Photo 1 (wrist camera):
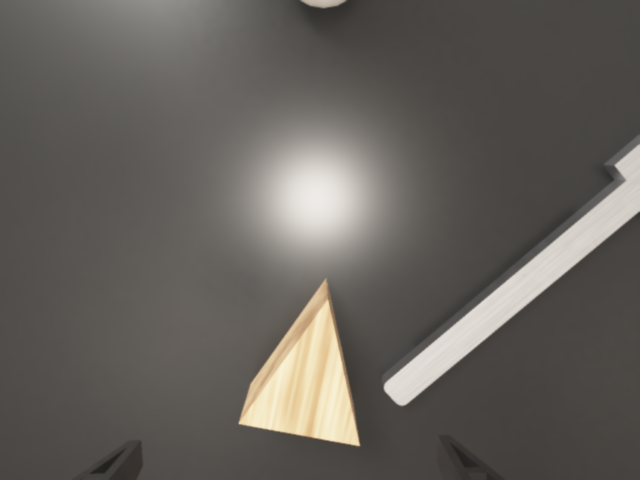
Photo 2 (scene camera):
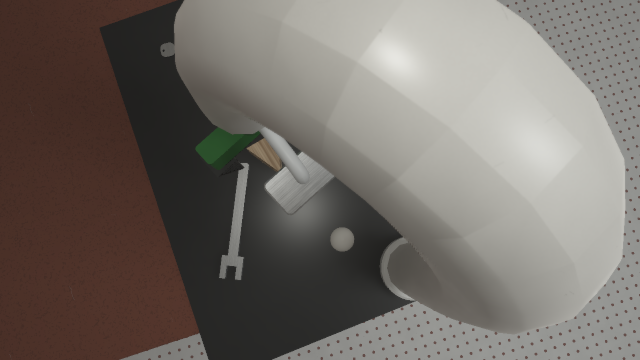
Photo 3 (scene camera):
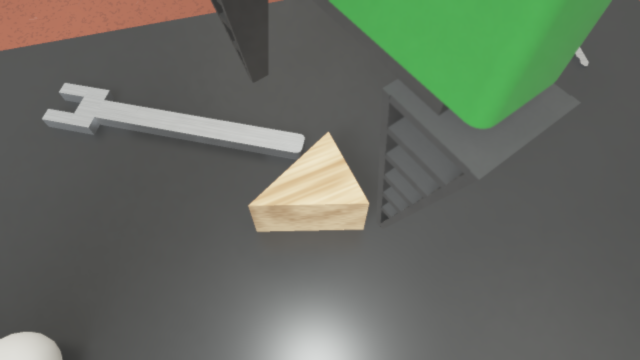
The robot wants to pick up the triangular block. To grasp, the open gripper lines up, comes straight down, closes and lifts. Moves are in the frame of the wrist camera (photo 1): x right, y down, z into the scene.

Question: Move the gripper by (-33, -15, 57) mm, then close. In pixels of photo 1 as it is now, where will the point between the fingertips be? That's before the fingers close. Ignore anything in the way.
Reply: (221, 355)

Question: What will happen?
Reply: A finger hits the triangular block on the way in.

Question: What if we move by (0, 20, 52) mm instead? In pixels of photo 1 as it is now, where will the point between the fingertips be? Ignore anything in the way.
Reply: (297, 444)
